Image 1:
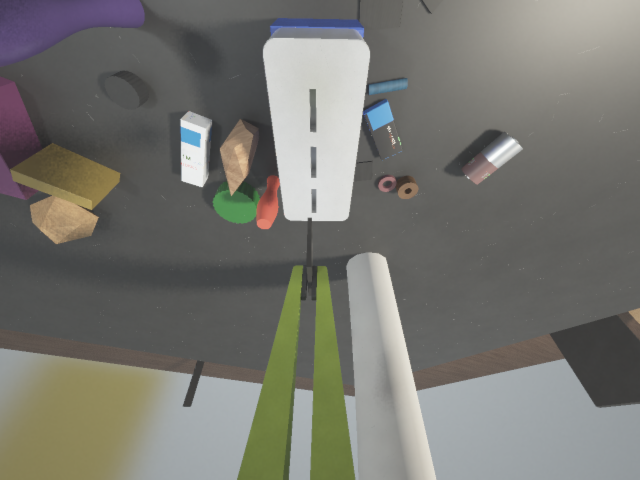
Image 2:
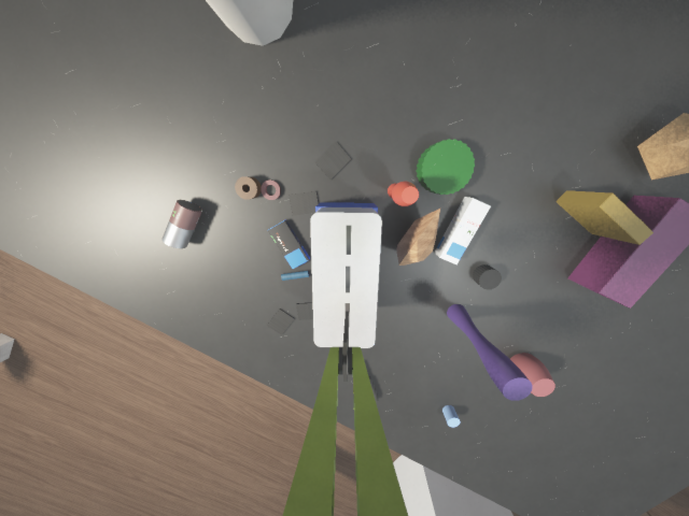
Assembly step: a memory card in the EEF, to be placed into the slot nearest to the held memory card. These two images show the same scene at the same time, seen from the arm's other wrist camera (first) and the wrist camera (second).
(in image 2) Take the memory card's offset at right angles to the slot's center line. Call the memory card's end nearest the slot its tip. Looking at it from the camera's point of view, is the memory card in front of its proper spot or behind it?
behind
